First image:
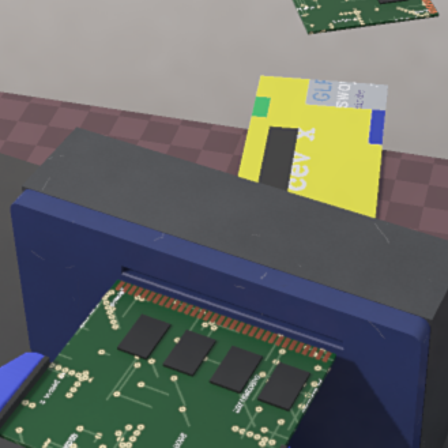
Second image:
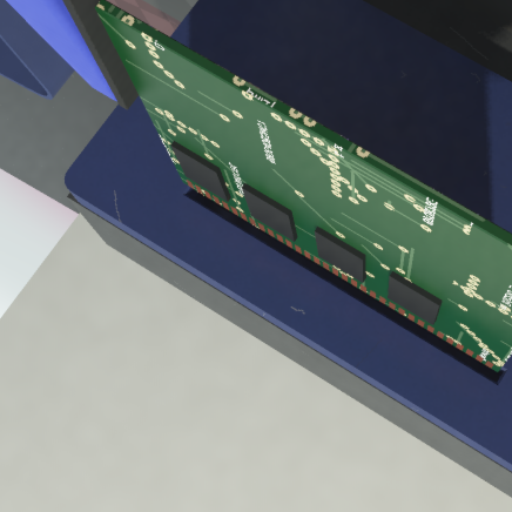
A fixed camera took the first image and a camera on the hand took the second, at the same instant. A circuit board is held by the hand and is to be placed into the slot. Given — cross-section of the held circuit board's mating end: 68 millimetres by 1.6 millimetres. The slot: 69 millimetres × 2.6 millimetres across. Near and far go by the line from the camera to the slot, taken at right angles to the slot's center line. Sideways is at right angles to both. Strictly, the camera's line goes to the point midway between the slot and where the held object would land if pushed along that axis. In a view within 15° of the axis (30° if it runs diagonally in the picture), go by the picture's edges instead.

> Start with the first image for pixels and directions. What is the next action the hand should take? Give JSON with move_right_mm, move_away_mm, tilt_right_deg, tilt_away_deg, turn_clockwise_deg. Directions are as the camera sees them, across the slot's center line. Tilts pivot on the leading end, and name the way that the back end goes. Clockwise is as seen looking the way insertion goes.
{"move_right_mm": -0.5, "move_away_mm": 0.1, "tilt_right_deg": 0, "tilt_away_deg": 0, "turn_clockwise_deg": 0}
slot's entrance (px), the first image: x=229, y=306
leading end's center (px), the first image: x=224, y=317
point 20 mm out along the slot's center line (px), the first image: x=196, y=355
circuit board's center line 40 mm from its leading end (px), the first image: x=154, y=419
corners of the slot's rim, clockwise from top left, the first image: x=123, y=267, x=341, y=341, x=341, y=348, x=123, y=273
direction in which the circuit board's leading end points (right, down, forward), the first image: [0.42, -0.52, 0.74]
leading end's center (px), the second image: x=338, y=271
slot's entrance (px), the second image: x=340, y=279
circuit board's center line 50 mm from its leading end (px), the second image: x=327, y=166
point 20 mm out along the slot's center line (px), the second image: x=337, y=246
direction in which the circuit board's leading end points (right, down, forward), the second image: [0.01, 0.29, 0.96]
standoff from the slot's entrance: 4 mm
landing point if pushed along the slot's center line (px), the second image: x=338, y=277
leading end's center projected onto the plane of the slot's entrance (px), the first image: x=230, y=307
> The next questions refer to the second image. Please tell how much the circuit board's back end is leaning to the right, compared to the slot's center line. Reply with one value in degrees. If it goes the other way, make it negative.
0
